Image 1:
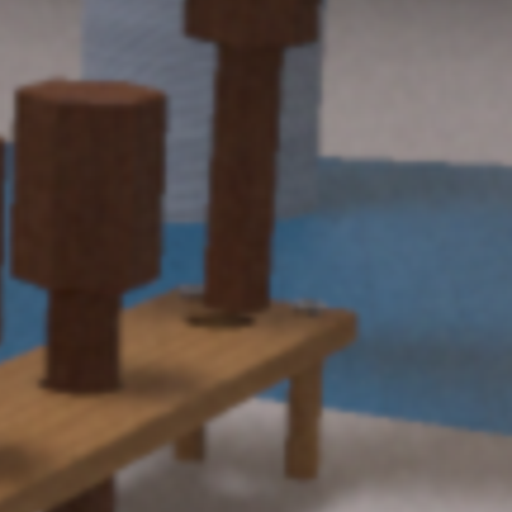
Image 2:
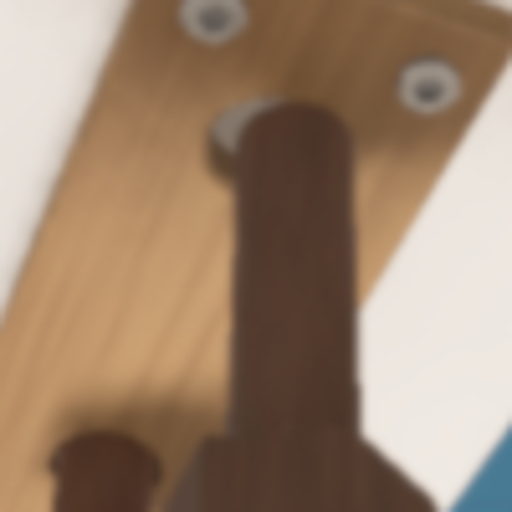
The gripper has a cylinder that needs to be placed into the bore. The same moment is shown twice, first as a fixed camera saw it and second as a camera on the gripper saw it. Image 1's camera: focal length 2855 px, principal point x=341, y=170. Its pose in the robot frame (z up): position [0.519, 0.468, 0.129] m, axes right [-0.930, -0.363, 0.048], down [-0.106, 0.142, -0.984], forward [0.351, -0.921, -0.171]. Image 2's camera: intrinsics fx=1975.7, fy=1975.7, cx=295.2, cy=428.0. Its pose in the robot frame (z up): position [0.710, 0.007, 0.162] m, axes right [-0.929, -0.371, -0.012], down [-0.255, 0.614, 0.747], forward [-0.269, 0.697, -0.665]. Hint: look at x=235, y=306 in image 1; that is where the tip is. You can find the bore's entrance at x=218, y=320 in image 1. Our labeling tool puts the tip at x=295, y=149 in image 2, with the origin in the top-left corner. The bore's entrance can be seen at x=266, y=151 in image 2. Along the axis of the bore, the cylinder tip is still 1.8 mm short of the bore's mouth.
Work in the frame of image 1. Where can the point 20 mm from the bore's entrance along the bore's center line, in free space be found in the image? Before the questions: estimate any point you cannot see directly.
x=223, y=181
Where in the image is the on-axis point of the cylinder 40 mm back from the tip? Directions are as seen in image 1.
x=251, y=25
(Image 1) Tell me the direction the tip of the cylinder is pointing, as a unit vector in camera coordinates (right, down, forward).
[-0.06, 0.99, 0.15]
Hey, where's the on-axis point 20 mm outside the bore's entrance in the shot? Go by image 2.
x=260, y=326
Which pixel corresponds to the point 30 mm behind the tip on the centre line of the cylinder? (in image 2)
x=294, y=422
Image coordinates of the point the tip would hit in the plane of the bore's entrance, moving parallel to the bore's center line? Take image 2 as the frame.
x=295, y=134
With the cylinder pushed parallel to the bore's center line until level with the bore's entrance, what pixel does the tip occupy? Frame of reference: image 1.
x=235, y=318
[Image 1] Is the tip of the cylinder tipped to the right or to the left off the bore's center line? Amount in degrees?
left, 0.7°
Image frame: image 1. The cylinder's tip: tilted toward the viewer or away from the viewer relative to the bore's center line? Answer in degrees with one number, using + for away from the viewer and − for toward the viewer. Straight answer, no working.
-1.1
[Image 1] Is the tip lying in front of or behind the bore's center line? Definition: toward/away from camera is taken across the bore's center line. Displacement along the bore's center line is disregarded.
behind
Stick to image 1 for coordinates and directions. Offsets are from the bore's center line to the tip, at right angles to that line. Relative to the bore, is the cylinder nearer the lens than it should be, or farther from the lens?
Farther
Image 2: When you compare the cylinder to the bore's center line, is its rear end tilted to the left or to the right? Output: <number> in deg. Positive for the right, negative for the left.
0.7
